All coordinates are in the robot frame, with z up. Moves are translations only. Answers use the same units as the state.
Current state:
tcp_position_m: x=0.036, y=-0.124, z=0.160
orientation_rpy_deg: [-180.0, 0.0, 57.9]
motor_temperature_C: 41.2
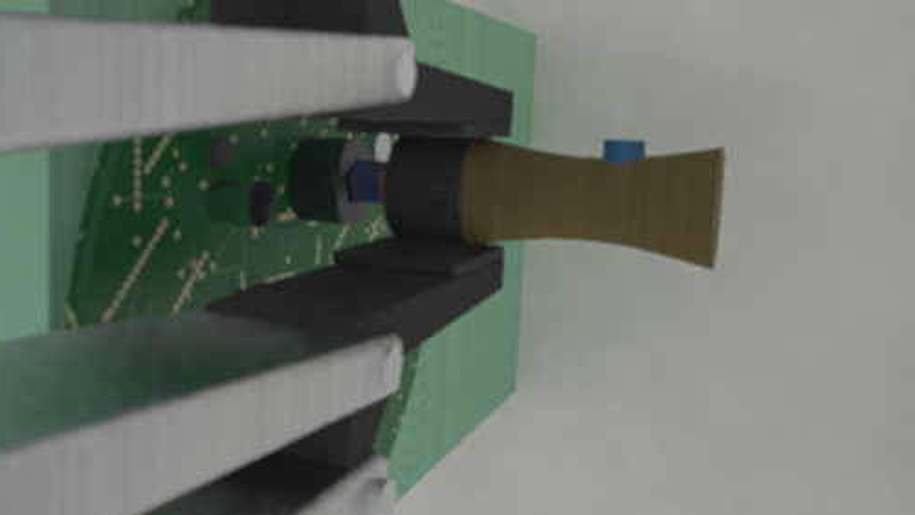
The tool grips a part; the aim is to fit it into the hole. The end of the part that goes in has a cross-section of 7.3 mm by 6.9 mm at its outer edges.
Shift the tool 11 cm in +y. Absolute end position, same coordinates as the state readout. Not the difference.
x=0.036, y=-0.014, z=0.160
